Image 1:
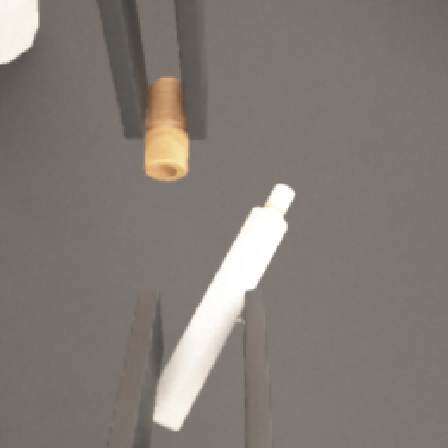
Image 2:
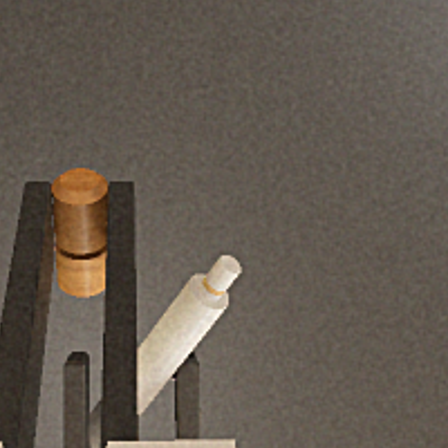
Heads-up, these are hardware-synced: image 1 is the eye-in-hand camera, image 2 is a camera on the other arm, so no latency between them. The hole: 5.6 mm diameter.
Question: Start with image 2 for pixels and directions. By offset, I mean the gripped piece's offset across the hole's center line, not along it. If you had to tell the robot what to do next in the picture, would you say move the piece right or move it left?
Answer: I'd say move it left.
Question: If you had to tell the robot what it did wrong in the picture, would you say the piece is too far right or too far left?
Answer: I'd say it's too far right.
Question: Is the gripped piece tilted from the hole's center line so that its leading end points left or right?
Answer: Right
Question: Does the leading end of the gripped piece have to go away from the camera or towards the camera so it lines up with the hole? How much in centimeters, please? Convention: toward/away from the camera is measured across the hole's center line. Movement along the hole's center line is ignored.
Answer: 0.7 cm towards
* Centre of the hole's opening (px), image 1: (165, 171)
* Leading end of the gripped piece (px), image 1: (284, 190)
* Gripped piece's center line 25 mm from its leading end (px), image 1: (238, 276)
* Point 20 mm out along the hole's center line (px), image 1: (162, 249)
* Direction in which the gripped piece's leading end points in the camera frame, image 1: [0.45, -0.84, 0.31]
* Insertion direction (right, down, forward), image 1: [0.00, -0.93, 0.36]
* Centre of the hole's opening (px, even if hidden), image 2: (83, 279)
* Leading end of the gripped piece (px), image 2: (230, 264)
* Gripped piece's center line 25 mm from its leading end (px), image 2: (170, 341)
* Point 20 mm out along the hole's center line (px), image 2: (86, 352)
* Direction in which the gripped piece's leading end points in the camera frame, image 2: [0.45, -0.71, -0.54]
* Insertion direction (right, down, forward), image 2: [0.00, -0.80, -0.59]
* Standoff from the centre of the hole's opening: 0.2 cm
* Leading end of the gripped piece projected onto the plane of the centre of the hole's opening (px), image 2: (231, 257)
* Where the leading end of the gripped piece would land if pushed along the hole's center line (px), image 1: (284, 184)
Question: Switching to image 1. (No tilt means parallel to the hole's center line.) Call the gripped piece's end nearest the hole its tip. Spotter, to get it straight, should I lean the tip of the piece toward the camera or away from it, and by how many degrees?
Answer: Away from the camera, 2°
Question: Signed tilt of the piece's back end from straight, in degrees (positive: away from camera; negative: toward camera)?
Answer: +2°
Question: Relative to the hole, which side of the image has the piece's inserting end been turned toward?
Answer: Right
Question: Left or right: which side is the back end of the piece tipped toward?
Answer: Left
